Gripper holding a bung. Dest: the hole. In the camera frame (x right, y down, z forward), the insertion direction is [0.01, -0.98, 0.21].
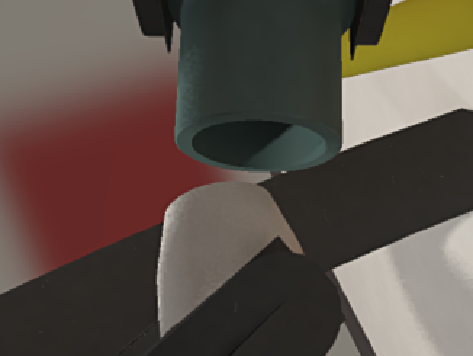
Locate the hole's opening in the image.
(259, 147)
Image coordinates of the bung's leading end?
(219, 212)
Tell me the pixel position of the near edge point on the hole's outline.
(262, 120)
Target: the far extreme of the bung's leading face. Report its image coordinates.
(223, 237)
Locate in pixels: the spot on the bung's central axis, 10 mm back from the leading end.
(229, 257)
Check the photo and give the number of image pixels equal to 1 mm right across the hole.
4.9
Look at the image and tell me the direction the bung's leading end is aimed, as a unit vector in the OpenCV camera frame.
[-0.23, -0.86, 0.45]
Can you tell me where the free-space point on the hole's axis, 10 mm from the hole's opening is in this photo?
(258, 193)
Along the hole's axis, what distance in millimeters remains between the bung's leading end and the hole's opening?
14.6 mm
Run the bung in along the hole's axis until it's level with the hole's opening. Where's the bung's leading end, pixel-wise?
(222, 141)
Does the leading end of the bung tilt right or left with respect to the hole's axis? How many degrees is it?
12° left
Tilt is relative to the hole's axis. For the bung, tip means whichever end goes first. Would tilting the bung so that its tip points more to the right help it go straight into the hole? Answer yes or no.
yes
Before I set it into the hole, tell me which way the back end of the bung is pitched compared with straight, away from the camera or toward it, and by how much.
Toward the camera by 17°
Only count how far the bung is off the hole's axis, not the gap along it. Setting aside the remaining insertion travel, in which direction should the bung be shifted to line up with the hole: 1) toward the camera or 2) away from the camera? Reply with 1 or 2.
2
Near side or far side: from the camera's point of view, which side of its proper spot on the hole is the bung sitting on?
Near side
